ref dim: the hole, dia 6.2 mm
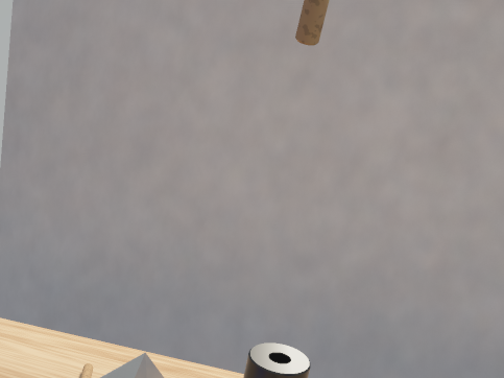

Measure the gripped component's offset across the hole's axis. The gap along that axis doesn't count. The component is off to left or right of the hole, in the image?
Left
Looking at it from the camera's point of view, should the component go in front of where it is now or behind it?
front
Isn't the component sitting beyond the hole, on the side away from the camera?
Yes
